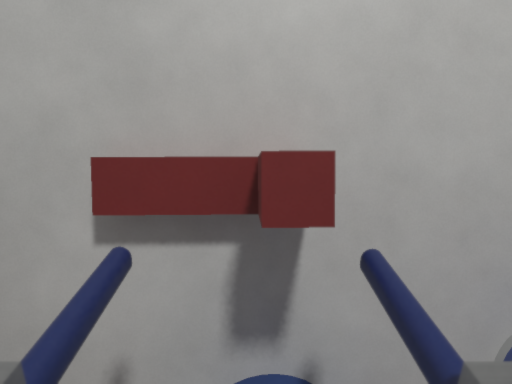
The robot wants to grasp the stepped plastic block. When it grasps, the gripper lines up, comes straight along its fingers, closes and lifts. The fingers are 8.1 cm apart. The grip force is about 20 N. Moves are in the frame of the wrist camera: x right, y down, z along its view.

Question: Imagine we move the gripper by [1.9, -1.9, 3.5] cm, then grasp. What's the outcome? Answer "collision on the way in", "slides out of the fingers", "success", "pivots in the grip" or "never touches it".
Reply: success
